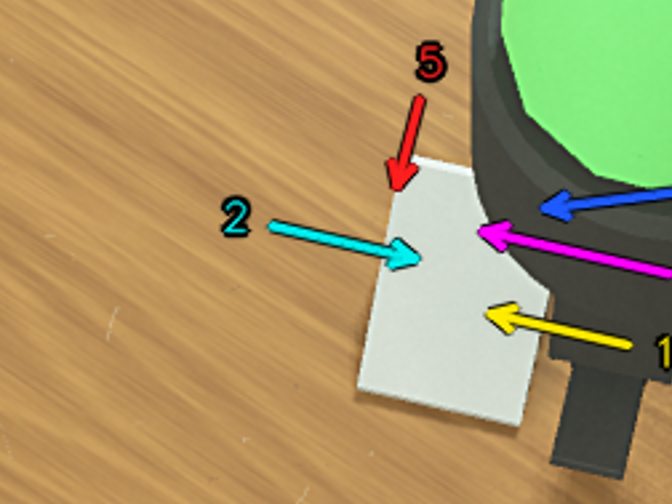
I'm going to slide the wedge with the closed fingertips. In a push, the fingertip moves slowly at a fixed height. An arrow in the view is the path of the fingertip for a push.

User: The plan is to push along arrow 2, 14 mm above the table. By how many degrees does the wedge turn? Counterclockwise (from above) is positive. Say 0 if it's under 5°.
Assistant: 0
